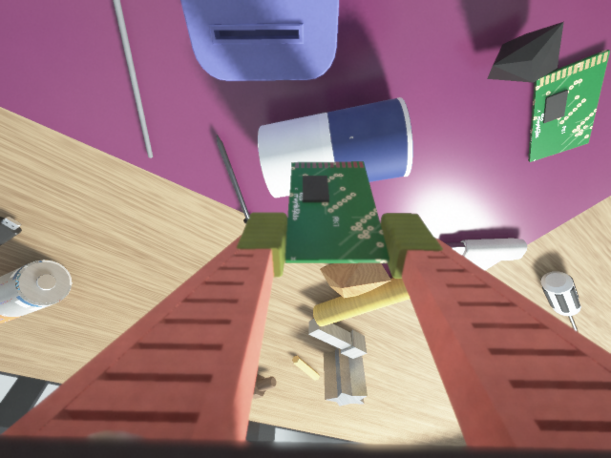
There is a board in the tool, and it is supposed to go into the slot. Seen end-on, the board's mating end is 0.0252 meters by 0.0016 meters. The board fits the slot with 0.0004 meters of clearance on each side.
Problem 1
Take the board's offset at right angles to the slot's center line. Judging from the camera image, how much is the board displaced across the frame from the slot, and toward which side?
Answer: 27.8 mm toward the right

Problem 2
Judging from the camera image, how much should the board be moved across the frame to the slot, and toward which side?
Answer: 27.8 mm toward the left

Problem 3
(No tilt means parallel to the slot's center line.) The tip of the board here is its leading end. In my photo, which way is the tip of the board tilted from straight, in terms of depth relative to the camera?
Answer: Toward the camera

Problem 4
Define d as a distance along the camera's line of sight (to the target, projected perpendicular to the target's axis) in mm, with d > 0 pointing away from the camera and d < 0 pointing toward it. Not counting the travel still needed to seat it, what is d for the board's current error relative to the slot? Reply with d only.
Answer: 31.4

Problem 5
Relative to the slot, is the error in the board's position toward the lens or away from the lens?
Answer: Away from the lens
